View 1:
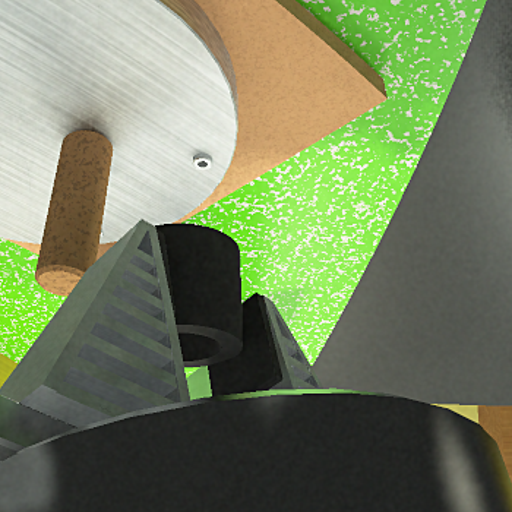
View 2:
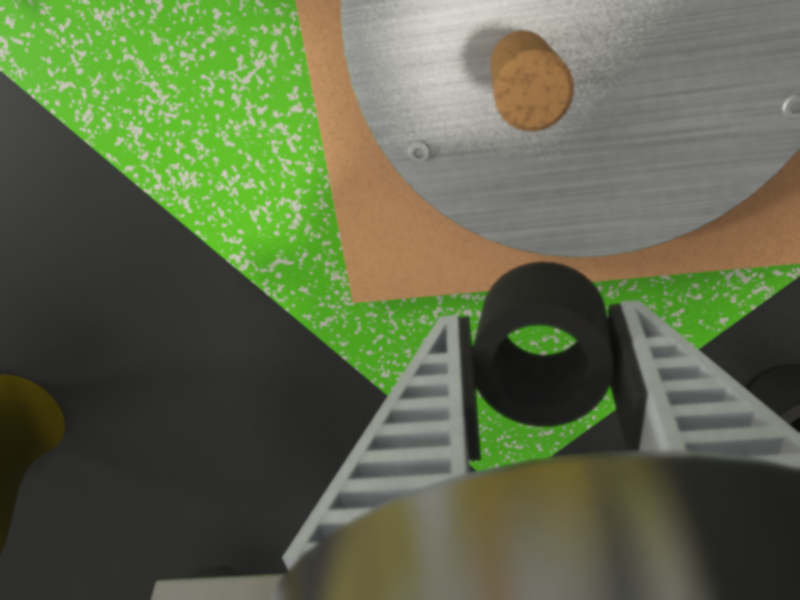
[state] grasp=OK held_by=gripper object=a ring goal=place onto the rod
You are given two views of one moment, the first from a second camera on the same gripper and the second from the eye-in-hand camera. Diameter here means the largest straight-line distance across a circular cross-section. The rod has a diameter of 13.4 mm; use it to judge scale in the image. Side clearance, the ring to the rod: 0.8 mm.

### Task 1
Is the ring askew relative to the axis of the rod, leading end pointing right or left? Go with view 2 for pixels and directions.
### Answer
right
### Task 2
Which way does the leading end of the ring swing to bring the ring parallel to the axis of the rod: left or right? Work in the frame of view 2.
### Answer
left
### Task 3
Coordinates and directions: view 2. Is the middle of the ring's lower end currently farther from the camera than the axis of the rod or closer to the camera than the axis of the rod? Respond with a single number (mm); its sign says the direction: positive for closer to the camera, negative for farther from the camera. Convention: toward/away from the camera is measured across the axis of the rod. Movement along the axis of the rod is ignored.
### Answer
-37.9
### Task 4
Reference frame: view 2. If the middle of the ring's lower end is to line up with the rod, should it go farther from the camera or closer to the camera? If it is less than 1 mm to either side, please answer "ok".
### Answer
closer
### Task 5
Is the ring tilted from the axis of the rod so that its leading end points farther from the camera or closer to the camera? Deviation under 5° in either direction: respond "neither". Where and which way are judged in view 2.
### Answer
neither
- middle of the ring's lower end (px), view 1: (179, 252)
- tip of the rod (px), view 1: (62, 284)
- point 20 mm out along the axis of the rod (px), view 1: (48, 364)
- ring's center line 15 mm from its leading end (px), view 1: (178, 329)
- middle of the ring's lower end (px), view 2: (543, 318)
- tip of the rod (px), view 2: (534, 92)
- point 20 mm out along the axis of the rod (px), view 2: (543, 115)
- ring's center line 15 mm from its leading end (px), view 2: (540, 357)
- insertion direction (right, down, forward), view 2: [0.10, -0.43, 0.90]
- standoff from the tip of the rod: 7.5 mm
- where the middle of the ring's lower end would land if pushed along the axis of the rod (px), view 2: (539, 300)
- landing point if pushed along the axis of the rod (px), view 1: (182, 219)
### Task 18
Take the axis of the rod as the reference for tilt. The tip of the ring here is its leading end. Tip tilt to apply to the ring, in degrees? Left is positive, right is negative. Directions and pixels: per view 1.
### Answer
-4°
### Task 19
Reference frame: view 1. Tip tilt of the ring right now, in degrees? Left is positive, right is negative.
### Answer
+4°
